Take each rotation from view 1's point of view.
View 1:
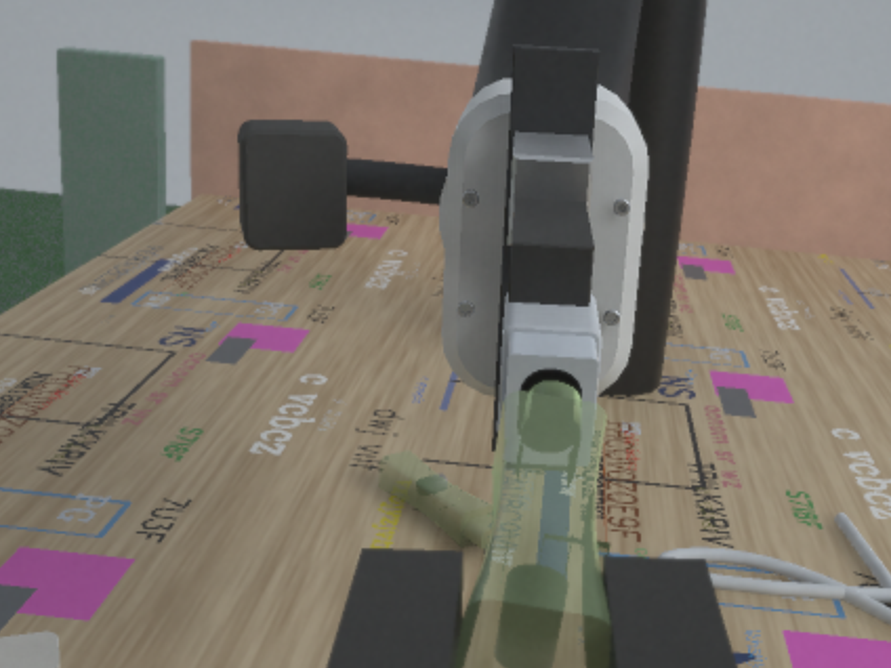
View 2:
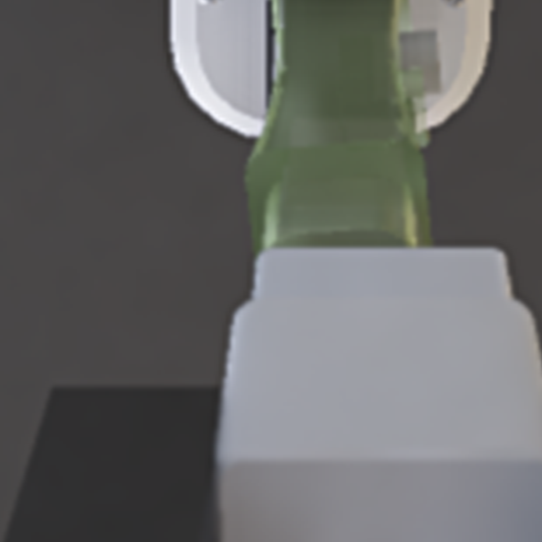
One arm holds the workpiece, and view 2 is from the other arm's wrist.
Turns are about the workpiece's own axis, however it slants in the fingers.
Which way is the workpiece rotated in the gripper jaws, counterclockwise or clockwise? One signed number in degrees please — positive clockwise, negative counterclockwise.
7
